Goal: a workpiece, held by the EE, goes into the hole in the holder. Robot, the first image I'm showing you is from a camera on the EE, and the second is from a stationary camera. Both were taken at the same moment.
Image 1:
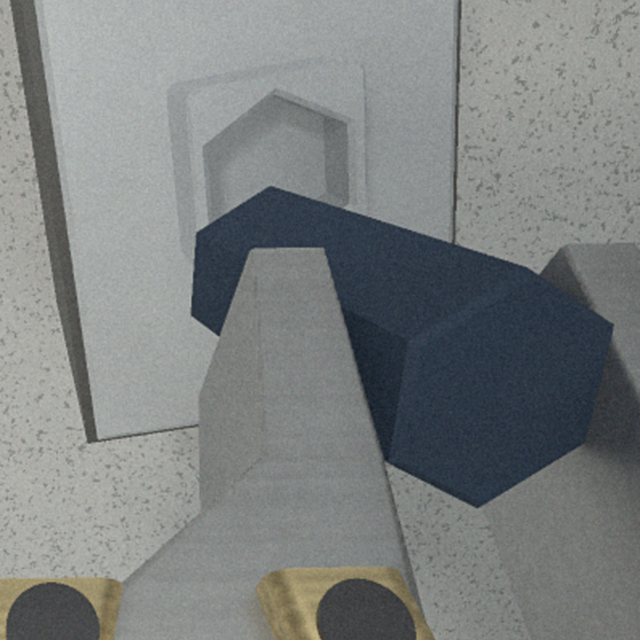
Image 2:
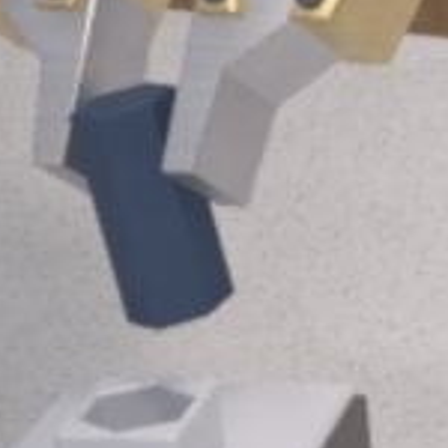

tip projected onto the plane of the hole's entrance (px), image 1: (226, 238)
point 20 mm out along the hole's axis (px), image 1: (350, 214)
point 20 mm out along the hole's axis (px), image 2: (124, 280)
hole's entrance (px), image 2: (137, 405)

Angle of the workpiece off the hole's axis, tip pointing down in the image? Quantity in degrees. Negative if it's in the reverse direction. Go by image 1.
1
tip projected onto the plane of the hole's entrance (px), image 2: (190, 389)

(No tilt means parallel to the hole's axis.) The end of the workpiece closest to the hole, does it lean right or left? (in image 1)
It leans left.

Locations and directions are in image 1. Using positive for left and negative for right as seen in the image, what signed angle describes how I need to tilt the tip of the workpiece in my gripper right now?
-10°

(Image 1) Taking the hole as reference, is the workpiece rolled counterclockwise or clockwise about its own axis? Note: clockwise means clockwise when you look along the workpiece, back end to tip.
clockwise

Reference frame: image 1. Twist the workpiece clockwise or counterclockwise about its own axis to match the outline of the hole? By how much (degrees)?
counterclockwise, 9 degrees

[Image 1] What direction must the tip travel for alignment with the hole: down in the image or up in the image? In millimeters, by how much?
up, 6.9 mm

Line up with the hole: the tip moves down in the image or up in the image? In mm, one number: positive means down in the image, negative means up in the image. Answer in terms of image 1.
-6.9
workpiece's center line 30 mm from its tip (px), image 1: (465, 376)
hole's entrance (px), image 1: (280, 177)
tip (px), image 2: (182, 309)
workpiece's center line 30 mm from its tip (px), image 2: (128, 122)
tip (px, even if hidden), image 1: (259, 269)

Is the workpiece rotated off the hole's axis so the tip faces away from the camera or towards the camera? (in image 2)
towards

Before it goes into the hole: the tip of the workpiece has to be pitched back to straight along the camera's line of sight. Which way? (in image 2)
Away from the lens
